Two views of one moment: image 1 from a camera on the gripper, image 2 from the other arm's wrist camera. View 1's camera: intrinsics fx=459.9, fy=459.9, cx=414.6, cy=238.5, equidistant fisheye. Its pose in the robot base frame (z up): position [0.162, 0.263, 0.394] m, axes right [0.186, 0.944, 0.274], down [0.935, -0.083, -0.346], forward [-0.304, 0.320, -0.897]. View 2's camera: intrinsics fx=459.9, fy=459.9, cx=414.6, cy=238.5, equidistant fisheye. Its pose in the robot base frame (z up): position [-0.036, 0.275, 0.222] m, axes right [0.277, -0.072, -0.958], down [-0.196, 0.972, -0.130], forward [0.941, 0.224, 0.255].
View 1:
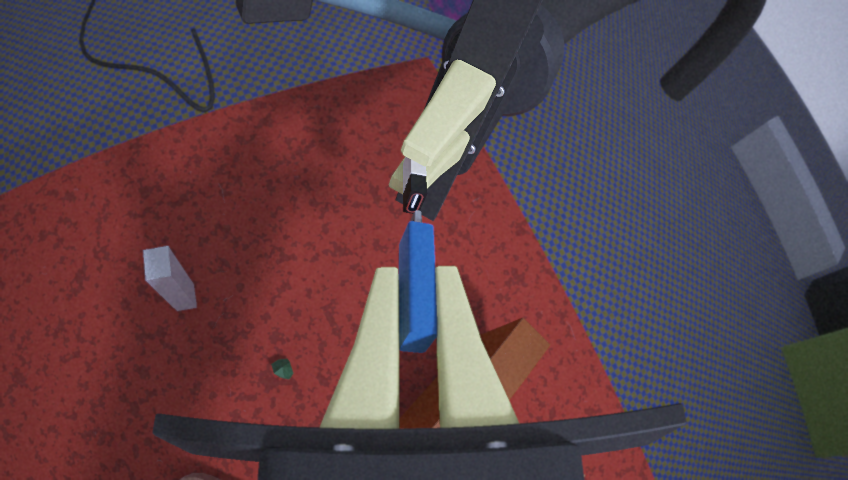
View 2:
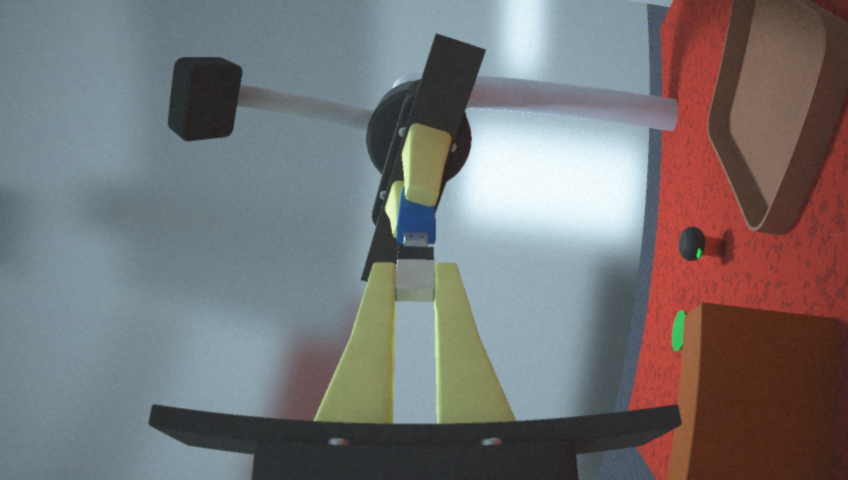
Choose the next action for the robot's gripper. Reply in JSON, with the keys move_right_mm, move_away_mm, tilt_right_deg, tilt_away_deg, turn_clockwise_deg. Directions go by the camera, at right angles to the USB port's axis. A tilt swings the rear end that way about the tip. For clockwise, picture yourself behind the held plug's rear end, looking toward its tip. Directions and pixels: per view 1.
{"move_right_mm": -0.1, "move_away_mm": 0.2, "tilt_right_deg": 0, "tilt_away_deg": 0, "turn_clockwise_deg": 0}
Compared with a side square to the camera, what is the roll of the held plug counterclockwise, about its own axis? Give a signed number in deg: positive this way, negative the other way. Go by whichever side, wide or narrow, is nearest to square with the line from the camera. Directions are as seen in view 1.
-16
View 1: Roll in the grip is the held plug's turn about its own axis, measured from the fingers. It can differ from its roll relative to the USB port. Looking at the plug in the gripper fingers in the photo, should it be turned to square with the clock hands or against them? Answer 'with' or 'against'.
against
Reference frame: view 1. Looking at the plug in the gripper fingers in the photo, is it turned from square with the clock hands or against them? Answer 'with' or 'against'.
with
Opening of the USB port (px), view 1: (414, 202)
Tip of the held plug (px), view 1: (415, 217)
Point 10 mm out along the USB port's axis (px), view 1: (415, 226)
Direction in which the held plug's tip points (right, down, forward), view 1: [-0.02, -0.80, 0.60]
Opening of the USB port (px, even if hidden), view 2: (416, 253)
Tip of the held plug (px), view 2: (415, 244)
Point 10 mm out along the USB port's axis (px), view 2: (416, 239)
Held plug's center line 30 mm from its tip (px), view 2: (417, 209)
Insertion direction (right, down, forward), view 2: [-0.02, 0.45, -0.89]
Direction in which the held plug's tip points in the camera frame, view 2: [-0.02, 0.46, -0.89]
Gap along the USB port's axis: 6.8 mm
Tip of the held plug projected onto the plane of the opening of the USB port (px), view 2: (415, 253)
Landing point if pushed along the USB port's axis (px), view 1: (414, 202)
